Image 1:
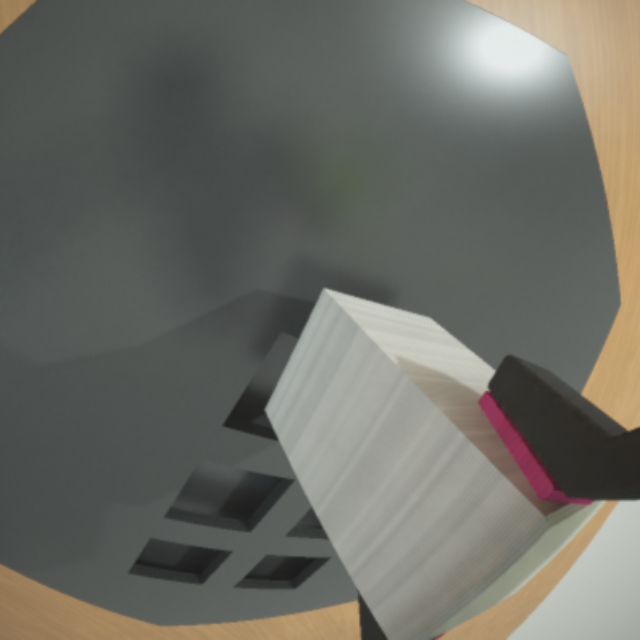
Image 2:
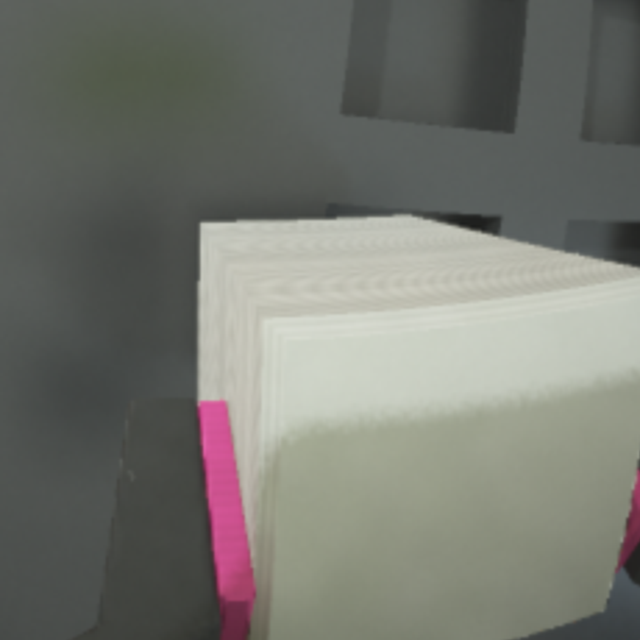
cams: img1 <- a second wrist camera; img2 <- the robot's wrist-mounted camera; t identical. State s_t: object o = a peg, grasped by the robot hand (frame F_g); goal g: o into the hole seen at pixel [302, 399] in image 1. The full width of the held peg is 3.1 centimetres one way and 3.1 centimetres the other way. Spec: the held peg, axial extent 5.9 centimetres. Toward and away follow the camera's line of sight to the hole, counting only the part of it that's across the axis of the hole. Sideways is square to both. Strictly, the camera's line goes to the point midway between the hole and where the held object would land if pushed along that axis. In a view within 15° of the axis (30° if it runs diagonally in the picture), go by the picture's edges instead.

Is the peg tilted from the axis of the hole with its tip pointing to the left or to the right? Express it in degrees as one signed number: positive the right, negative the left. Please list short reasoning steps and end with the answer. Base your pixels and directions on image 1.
Tip at (348, 360)
50 mm back along its center line: (492, 530)
If it were straight, that would be at (471, 538)
The difference has a component of 24.3 px to the right
At about 6.67 px/mm, that's 24.3 / 6.67 = 3.6 mm
Its tail end leans asin(3.6 / 50) = 4° that way, so its tip points to the left
=> -4
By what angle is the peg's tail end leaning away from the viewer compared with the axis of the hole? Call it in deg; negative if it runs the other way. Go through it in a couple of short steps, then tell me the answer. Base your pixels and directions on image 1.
If it were straight, the peg would be seen about 41° from end-on
It's seen about 46° from end-on
Its tail end leans 46 - 41 = 5° away from the viewer, so its tip points toward the viewer
=> 5
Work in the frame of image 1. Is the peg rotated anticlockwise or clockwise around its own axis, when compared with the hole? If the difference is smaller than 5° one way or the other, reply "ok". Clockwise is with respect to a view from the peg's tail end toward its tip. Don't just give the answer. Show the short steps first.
Across its tip, its midline runs from (322, 408) to (377, 307)
Matched to the hole, that would run from (316, 407) to (383, 309)
So it's rolled about 7° anticlockwise
=> Anticlockwise
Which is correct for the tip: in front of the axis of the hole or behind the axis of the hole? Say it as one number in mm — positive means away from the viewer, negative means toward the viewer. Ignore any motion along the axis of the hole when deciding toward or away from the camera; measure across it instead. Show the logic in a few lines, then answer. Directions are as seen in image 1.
Image 1: tip at (348, 360), hole at (302, 399)
Image 2: tip at (304, 322), hole at (402, 303)
Let g be the gap along the axis, d the offset away from image 1's camera, and s the offset to the right in image 1
s ≈ 14.4 mm
In image 1 it looks -3.8 mm out along the axis: 0.68 g + 0.73 d - 0.07 s = -3.8
In image 2 it looks 11.5 mm across the axis (down is positive): -1.0 d - 0.01 s = 11.5
Solving: g = 8.4 mm, d = -11.6 mm
=> -11.6
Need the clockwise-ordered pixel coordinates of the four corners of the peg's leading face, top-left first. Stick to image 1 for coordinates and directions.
(323, 292), (421, 318), (367, 411), (270, 402)
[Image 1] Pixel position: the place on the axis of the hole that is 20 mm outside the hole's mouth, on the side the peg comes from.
(327, 453)
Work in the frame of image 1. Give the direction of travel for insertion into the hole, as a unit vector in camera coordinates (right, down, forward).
[-0.31, -0.34, 0.89]
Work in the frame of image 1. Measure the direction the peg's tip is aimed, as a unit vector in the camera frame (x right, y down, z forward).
[-0.39, -0.36, 0.85]
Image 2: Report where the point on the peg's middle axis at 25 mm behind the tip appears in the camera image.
(350, 373)
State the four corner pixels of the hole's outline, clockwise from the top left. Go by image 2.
(327, 202), (502, 216), (465, 389), (294, 387)
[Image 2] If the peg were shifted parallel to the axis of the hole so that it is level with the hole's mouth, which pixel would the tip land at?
(292, 305)
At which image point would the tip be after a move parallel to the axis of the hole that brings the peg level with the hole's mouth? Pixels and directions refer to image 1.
(336, 342)
